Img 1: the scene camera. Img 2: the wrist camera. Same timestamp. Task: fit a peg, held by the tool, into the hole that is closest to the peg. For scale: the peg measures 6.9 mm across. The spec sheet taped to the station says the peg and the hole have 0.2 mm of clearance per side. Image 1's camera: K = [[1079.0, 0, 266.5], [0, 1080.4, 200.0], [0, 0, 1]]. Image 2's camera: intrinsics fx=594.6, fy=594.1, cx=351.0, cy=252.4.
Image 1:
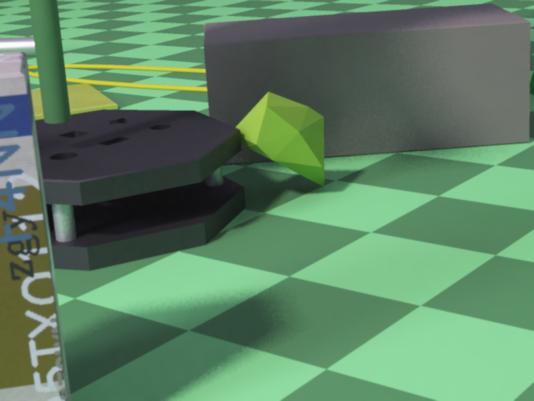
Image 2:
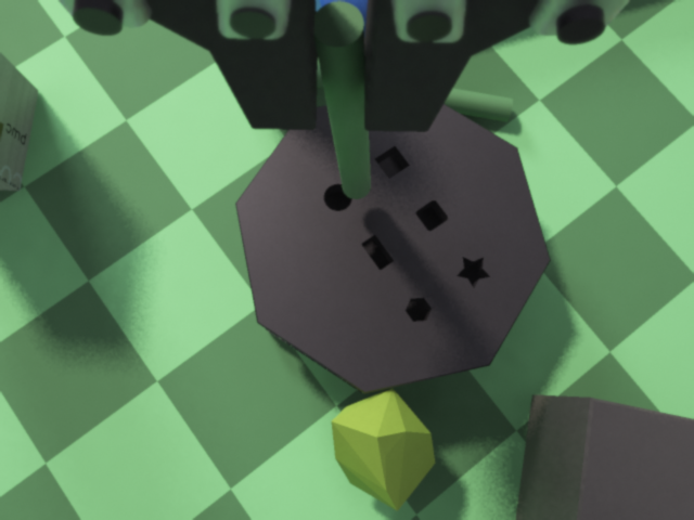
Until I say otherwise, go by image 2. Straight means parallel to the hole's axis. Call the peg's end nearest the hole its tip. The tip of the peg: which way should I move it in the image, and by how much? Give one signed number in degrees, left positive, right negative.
4.0°
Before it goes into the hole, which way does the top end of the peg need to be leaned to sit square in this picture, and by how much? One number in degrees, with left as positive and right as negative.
-4.0°
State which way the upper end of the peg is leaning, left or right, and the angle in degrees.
Left, 4.0 degrees
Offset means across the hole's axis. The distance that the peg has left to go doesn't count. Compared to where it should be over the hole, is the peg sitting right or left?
right
